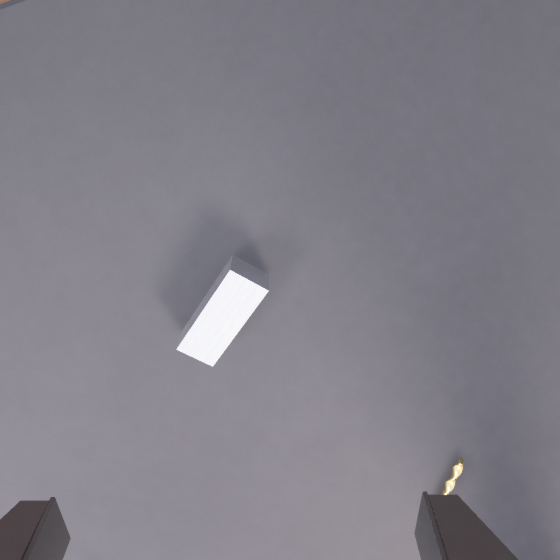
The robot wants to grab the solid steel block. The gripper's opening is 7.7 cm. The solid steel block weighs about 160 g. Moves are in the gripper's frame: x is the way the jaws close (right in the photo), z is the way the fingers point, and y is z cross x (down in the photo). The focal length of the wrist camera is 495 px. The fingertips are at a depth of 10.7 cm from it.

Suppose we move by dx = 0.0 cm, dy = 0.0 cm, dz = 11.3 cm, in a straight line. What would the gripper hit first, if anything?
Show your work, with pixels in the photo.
Path of the gripper's tip: (240, 515) to (258, 265)
Height above the table: 15.9 cm to 4.6 cm
Nothing is in the way.
Answer: Nothing
